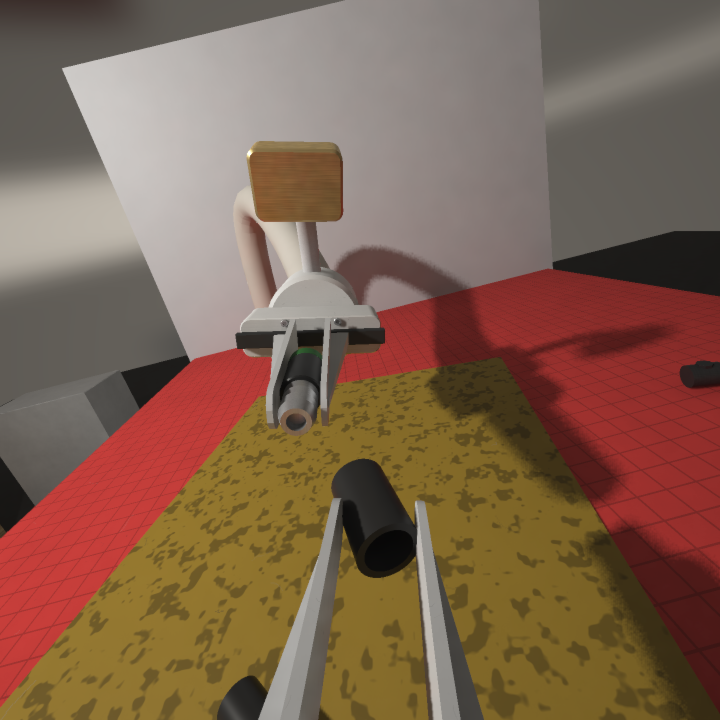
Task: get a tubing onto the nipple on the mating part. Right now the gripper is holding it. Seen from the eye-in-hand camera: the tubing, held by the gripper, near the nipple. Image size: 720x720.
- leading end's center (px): [357, 481]
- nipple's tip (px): [296, 422]
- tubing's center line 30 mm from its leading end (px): [387, 546]
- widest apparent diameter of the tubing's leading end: 55 px
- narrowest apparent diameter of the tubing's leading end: 42 px
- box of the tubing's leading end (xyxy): [331, 458, 382, 503]
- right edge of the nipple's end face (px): [311, 422]
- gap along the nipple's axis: 9.9 mm
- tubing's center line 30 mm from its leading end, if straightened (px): [364, 550]
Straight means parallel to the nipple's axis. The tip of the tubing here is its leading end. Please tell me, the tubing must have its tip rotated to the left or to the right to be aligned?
To the right.
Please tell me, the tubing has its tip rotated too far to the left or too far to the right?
Too far to the left.
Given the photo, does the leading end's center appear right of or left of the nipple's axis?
right
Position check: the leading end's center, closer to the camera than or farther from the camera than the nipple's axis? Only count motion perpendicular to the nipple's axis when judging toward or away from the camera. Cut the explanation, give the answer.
farther
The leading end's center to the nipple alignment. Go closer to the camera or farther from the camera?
closer
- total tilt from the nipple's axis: 13°
